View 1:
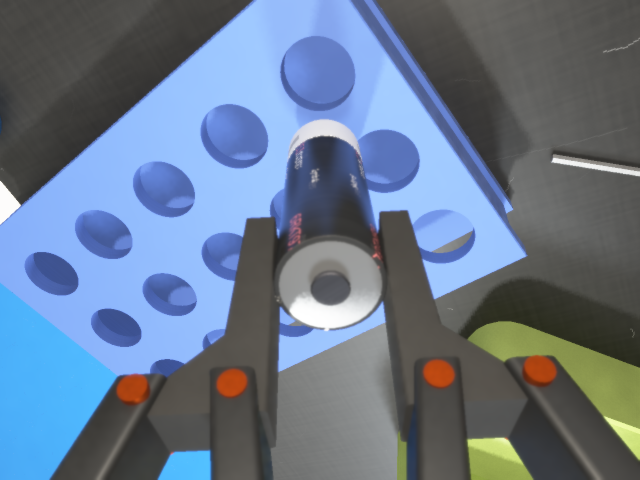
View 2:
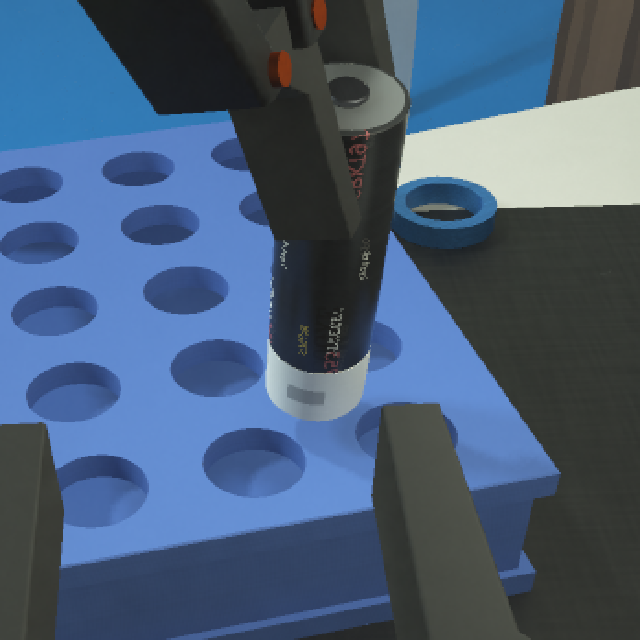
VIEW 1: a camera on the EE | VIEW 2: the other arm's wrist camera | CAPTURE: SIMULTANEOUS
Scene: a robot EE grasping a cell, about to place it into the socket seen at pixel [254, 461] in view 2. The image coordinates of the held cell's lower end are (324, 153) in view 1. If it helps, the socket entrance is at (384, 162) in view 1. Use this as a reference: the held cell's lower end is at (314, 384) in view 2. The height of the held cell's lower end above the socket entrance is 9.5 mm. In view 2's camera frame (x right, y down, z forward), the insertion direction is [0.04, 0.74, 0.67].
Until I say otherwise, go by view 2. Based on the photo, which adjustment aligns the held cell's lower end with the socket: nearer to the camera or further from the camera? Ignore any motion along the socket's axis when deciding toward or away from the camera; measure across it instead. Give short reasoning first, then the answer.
View 2: tip at (314, 384), socket at (254, 461)
View 1: tip at (324, 153), socket at (384, 162)
Let g be the gap along the axis, d the offset away from view 2's camera, and s the offset to the right in view 2
s ≈ 12.4 mm
In view 2 it looks 16.3 mm out along the axis: 0.74 g + 0.67 d - 0.02 s = 16.3
In view 1 it looks -17.8 mm across the axis (right is positive): -0.93 d - 0.37 s = -17.8
Solving: g = 9.5 mm, d = 14.2 mm
=> nearer

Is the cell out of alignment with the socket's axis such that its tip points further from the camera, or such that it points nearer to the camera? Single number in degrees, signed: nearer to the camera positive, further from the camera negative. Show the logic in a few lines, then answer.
Tip at (314, 384)
50 mm back along its center line: (335, 194)
If it were straight, that would be at (323, 168)
The difference has a component of 22.3 px nearer to the camera
At about 2.69 px/mm, that's 22.3 / 2.69 = 8.3 mm
Its back end leans asin(8.3 / 50) = 10° that way, so its tip points further from the camera
=> -10

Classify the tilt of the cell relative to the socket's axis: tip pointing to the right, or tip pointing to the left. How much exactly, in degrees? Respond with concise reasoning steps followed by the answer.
Tip at (314, 384)
50 mm back along its center line: (335, 194)
If it were straight, that would be at (323, 168)
The difference has a component of 11.5 px to the right
At about 5.57 px/mm, that's 11.5 / 5.57 = 2.1 mm
Its back end leans asin(2.1 / 50) = 2° that way, so its tip points to the left
=> 2° left
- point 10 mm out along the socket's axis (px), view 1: (383, 177)
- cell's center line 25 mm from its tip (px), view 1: (325, 188)
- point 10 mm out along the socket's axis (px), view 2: (254, 425)
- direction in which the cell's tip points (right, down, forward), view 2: [0.01, 0.62, 0.79]
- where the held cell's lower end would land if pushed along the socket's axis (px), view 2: (313, 419)
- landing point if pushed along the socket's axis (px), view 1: (327, 140)

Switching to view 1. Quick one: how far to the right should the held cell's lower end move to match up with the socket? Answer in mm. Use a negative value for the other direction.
18.4

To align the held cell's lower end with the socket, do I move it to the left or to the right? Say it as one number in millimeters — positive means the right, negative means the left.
18.4
